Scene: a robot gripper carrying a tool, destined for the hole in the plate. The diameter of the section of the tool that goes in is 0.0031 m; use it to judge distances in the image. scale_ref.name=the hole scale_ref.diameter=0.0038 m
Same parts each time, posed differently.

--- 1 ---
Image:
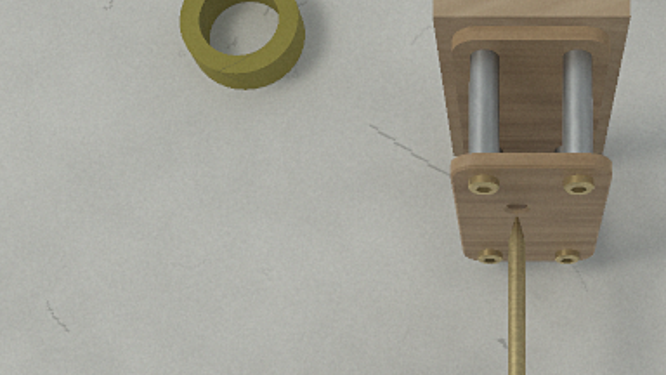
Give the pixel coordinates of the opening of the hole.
(516, 208)

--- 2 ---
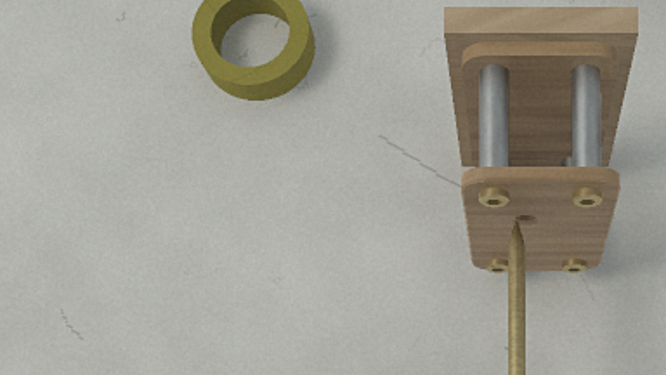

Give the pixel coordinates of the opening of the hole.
(525, 220)

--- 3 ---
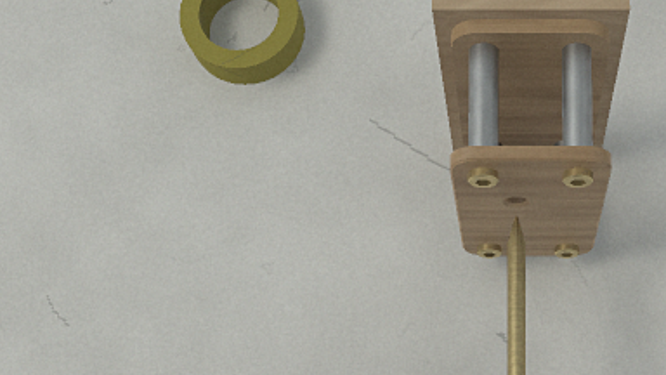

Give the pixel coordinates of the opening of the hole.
(516, 202)
